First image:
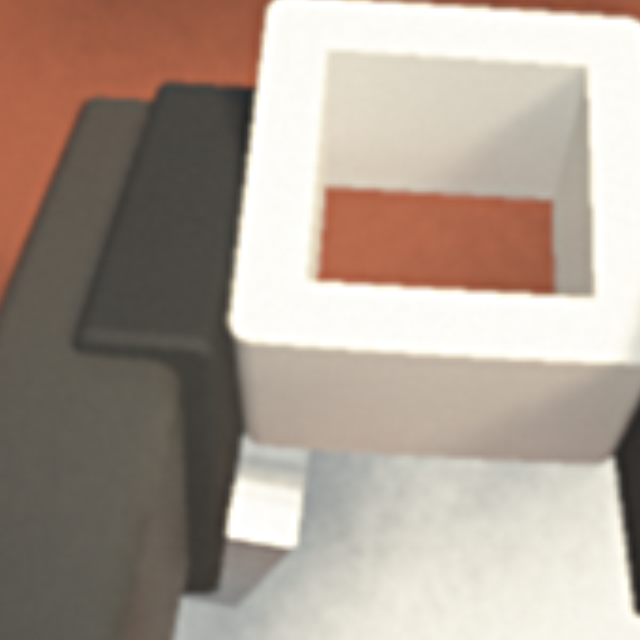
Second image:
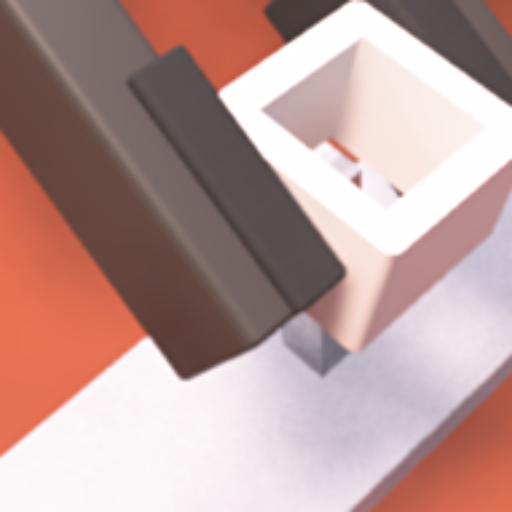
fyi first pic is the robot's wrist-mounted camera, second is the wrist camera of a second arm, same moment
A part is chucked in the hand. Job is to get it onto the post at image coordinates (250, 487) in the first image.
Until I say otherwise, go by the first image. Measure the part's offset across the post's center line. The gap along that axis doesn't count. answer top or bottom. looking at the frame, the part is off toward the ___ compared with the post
top
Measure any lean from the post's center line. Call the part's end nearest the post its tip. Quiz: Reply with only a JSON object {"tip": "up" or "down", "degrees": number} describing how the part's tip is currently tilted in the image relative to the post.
{"tip": "down", "degrees": 7.9}
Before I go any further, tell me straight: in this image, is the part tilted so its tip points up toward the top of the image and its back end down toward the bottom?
No
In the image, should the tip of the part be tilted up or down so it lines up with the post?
up
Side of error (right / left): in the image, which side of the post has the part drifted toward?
Right
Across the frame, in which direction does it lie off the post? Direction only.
right
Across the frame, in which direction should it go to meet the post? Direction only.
left
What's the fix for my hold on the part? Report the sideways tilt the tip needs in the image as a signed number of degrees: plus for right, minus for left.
-9.1°
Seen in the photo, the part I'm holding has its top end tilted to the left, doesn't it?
Yes
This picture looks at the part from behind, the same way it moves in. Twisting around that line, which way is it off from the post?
Counterclockwise.
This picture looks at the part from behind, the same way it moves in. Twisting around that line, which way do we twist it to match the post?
Clockwise.
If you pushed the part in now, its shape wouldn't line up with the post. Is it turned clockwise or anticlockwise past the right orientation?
It's turned anticlockwise past it.
